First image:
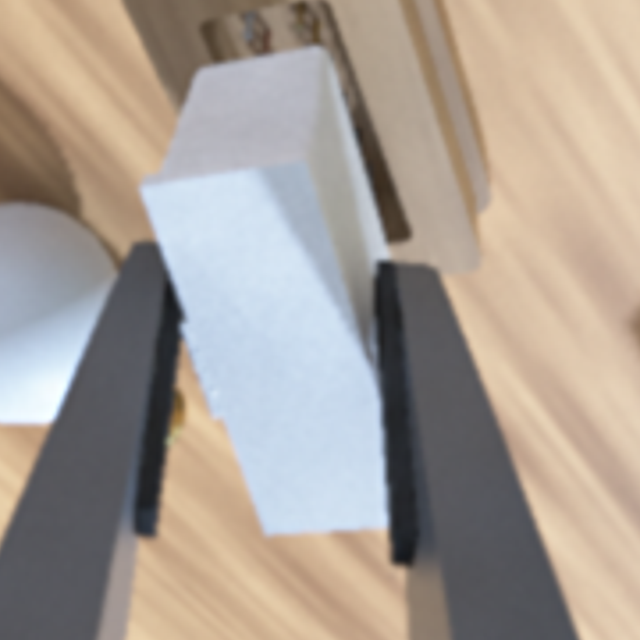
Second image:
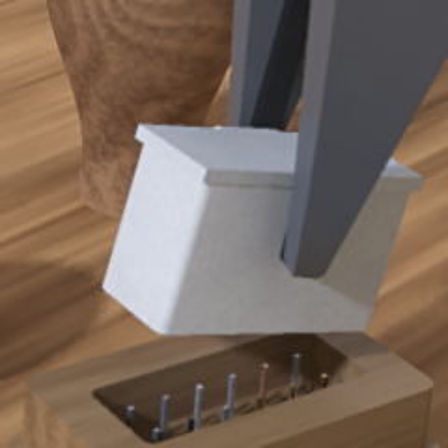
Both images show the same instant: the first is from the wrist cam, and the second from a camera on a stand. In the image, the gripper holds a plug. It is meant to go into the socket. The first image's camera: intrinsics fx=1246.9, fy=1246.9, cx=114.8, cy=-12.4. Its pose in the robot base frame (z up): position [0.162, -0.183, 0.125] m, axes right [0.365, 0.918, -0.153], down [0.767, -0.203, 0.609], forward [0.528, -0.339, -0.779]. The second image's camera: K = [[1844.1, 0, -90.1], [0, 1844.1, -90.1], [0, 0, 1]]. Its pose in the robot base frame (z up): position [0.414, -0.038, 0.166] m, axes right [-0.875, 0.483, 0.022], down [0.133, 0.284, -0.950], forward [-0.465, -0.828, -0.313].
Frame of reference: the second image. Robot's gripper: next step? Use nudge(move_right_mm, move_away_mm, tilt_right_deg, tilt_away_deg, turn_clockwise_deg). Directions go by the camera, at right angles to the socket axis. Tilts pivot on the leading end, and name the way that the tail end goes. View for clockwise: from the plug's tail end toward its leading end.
nudge(0.0, 0.0, -11, -9, 0)
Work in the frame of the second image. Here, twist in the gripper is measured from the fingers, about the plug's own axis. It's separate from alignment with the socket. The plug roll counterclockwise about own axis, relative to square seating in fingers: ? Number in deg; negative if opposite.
19
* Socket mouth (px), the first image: x=311, y=137
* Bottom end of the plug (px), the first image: x=308, y=213
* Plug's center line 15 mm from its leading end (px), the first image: x=294, y=299
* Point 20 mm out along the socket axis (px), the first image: x=305, y=273
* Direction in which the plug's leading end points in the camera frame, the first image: [0.23, -0.40, 0.89]
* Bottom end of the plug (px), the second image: x=236, y=310
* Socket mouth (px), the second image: x=230, y=382
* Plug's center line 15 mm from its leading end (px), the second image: x=266, y=212
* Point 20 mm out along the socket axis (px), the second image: x=241, y=257
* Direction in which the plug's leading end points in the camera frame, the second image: [-0.24, 0.95, 0.20]
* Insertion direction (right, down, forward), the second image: [-0.02, 0.95, 0.31]
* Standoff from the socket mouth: 11.7 mm
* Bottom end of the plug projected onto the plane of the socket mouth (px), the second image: x=230, y=382
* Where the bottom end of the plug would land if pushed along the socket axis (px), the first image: x=311, y=137
